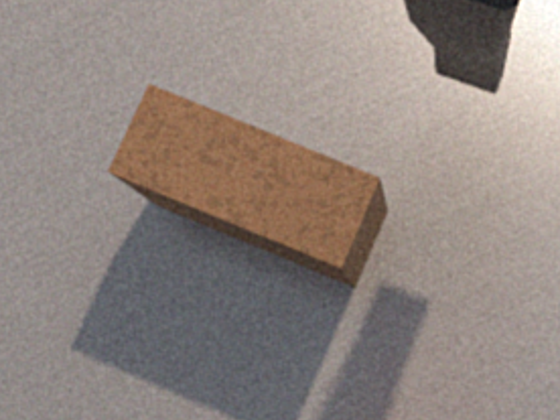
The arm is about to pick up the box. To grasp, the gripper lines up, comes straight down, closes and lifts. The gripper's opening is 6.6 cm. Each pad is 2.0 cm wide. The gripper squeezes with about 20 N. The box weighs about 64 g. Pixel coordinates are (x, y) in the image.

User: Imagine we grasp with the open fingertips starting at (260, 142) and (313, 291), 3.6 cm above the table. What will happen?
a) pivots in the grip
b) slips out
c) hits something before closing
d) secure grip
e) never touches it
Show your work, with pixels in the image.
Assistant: Way in: a finger hits the box at (238, 120).
Answer: c
